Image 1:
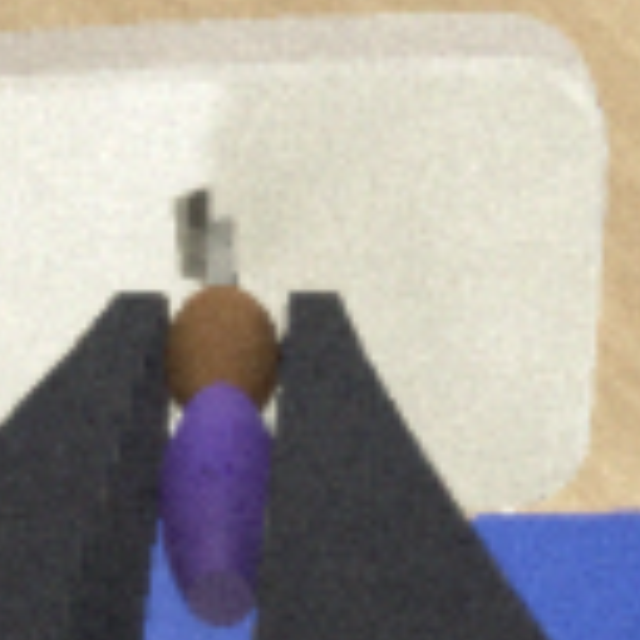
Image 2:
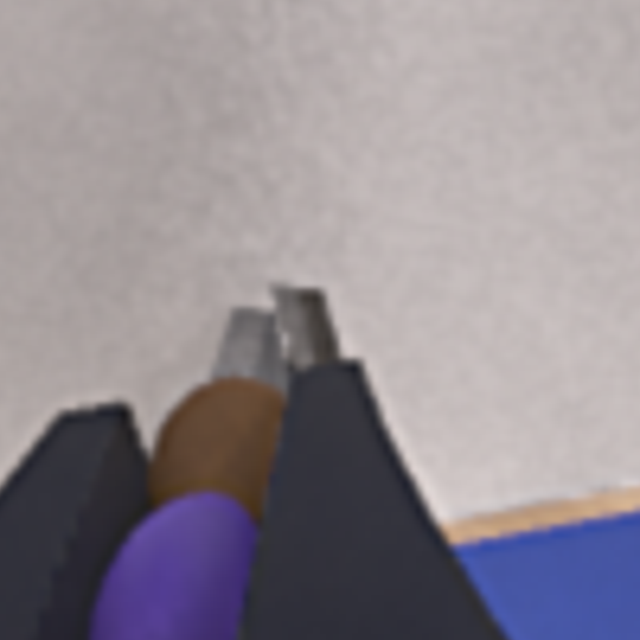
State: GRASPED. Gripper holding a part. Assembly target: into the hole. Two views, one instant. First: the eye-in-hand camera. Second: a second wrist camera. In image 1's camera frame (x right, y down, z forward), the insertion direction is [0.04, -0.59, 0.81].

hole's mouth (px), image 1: (194, 237)
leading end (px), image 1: (223, 246)
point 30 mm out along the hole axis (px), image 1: (154, 459)
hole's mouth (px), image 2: (314, 347)
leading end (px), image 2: (271, 348)
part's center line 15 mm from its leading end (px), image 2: (233, 475)
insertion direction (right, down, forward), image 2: [0.04, -0.59, 0.81]
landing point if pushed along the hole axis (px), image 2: (271, 345)
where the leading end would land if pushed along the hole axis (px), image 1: (224, 244)
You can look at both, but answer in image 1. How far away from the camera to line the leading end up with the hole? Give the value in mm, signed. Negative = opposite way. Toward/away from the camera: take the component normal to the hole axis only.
-0.2
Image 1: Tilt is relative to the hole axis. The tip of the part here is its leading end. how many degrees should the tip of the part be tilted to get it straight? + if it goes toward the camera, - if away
-3°
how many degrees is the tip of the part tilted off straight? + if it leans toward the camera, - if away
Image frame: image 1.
+3°
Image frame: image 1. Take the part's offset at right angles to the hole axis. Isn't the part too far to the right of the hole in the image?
Yes
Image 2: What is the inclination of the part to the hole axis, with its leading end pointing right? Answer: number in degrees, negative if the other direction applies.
5
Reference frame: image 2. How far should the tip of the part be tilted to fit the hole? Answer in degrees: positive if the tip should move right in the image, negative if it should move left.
-5°
